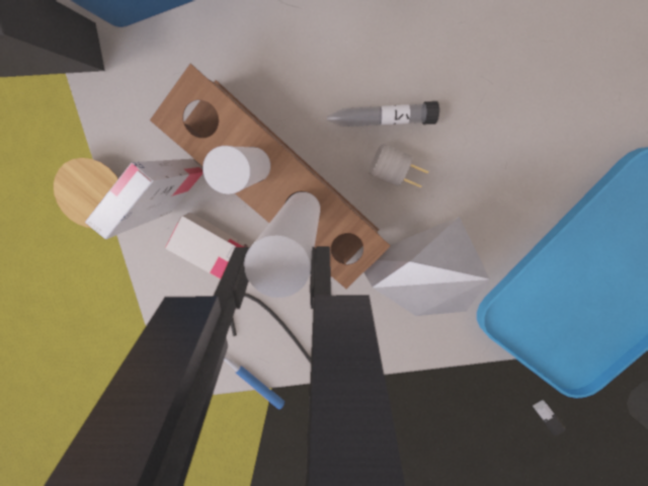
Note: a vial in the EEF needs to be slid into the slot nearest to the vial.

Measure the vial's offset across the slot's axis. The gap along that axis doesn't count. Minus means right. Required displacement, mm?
1.7 mm
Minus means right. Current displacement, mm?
-1.7 mm
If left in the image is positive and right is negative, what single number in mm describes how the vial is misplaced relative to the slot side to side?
-1.7 mm
